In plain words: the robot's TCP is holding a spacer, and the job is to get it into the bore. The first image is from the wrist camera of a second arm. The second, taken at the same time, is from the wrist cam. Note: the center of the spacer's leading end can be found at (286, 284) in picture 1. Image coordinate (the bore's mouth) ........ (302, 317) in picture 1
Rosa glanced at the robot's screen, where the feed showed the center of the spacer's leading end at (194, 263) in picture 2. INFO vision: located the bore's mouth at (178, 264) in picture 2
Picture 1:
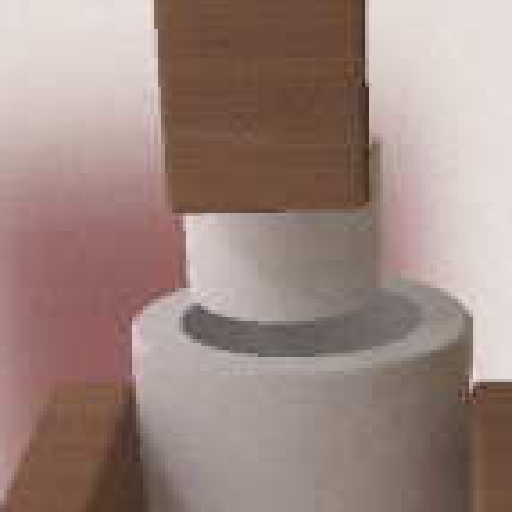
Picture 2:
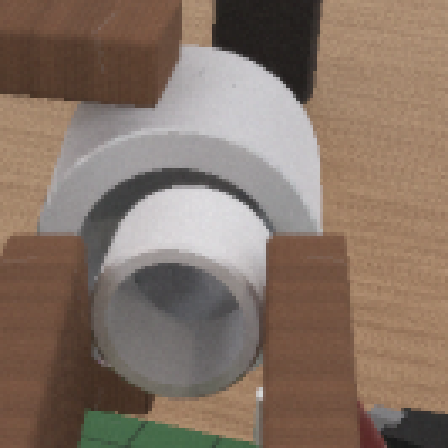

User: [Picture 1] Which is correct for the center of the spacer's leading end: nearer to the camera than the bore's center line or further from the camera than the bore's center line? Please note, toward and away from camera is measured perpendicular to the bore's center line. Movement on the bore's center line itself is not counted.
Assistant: Further

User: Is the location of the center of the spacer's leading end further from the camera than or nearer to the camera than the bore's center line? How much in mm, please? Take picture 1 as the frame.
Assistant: 2 mm further

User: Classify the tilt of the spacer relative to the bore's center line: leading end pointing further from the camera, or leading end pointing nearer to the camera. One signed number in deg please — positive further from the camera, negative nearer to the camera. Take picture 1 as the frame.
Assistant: 5
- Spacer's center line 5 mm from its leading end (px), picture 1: (284, 235)
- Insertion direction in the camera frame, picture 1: [0.01, 0.92, 0.40]
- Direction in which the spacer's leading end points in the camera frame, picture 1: [0.01, 0.88, 0.48]
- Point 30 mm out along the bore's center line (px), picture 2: (160, 403)
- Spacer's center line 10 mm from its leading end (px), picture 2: (181, 305)
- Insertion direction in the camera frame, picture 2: [0.03, -0.50, 0.86]
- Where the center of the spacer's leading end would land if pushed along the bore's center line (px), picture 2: (195, 252)
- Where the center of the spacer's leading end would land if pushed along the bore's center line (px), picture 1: (287, 311)

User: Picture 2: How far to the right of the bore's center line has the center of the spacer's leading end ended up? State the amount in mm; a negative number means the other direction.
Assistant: 2

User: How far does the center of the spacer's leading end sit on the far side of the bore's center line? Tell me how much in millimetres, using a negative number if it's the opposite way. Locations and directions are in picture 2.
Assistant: -2

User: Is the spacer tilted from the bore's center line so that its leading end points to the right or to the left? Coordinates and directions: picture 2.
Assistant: Right

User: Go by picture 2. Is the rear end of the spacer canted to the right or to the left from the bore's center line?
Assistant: Left
